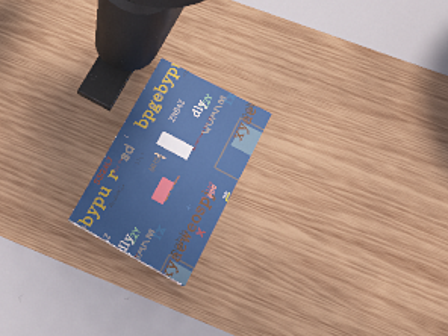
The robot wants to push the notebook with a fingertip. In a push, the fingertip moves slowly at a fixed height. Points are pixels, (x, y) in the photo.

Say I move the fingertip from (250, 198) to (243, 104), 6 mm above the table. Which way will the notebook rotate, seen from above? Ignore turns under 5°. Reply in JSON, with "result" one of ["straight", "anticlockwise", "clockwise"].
{"result": "anticlockwise"}
